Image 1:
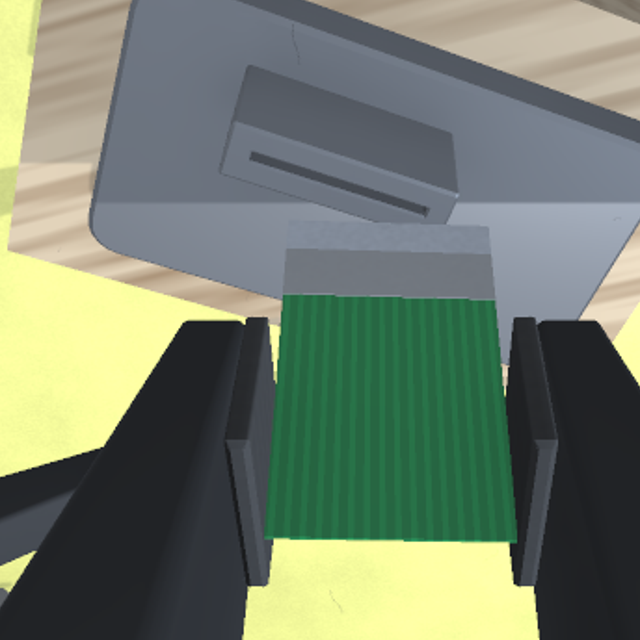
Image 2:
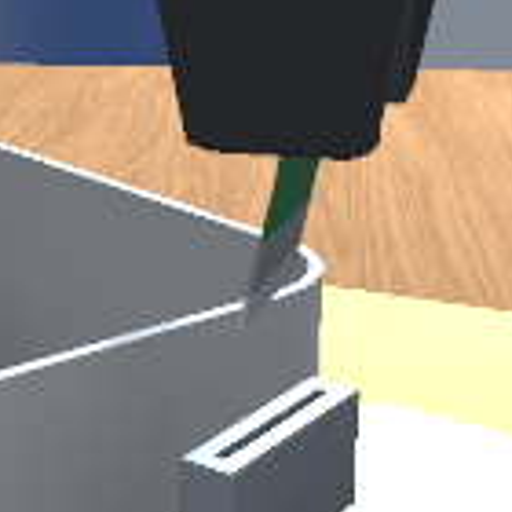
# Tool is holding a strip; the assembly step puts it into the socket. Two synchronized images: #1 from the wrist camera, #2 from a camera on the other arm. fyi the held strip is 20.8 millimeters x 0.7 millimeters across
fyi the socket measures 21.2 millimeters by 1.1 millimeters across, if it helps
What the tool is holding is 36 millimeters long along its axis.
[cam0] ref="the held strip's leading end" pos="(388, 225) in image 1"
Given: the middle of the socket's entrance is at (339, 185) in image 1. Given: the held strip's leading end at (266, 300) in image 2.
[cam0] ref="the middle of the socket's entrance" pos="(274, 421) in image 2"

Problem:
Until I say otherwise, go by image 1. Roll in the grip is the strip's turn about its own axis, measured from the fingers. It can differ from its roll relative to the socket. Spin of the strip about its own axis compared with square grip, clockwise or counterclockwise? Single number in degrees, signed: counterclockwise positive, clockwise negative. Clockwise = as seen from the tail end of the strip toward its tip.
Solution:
-3
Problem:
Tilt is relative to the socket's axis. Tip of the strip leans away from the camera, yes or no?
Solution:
No
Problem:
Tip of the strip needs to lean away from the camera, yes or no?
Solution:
Yes
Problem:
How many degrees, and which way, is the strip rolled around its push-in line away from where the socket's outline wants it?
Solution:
17° counterclockwise.
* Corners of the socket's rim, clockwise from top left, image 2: (215, 455), (318, 389), (327, 391), (224, 458)
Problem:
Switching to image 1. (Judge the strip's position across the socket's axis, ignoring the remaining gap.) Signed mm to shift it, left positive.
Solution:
5.5 mm
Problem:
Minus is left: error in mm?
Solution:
5.5 mm
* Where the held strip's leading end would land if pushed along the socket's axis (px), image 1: (388, 166)
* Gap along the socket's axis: 1.22 cm
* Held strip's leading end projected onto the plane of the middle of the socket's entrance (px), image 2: (264, 399)
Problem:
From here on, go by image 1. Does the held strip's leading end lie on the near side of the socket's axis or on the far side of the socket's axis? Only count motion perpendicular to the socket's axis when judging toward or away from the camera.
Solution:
Near side
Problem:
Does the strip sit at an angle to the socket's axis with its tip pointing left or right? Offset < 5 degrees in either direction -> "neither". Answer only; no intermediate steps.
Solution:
neither
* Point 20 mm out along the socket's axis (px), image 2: (278, 250)
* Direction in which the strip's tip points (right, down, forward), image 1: [-0.01, -0.80, 0.60]
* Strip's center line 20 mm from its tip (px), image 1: (390, 381)
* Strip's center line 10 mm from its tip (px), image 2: (286, 217)
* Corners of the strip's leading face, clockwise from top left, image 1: (290, 219), (486, 226), (485, 230), (290, 224)
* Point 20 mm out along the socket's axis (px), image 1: (331, 289)
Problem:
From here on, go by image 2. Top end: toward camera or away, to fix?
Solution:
away
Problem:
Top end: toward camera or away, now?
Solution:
toward
